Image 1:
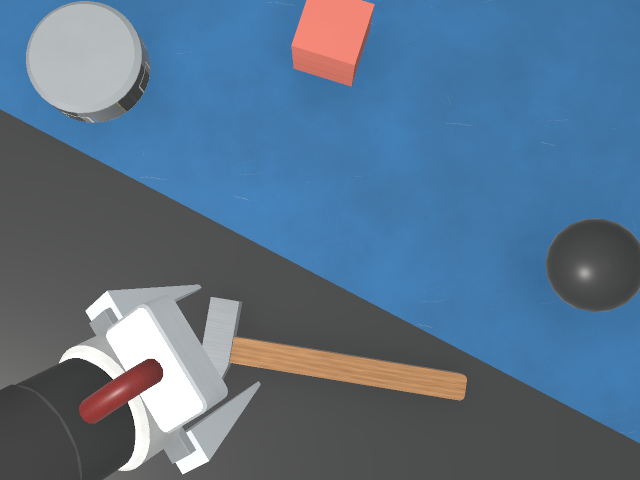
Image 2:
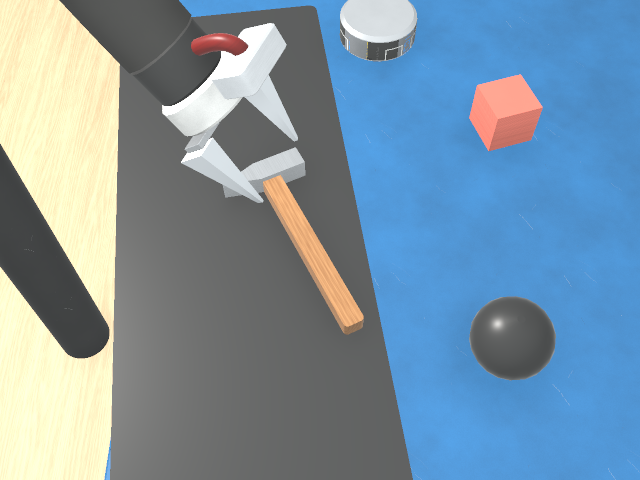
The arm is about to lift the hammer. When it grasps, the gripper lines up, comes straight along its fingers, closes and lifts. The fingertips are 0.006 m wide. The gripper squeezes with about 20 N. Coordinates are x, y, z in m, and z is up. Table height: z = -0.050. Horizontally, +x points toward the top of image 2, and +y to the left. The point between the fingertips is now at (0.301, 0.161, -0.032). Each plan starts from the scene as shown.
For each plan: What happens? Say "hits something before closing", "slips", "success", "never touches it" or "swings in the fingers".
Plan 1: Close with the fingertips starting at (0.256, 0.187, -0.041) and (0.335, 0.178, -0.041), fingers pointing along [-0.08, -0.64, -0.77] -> success
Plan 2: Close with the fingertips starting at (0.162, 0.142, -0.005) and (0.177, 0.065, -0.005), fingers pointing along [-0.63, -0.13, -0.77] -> never touches it
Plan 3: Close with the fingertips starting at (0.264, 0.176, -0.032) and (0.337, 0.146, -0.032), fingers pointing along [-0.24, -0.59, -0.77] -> slips
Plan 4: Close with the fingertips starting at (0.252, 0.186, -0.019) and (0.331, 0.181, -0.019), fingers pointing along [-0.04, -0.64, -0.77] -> never touches it
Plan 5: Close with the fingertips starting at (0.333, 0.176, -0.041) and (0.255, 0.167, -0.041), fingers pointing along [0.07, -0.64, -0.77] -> success
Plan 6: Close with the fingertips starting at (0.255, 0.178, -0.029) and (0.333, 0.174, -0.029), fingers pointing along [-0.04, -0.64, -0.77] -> slips
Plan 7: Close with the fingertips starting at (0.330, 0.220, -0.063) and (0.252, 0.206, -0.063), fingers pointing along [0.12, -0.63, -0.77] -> hits something before closing
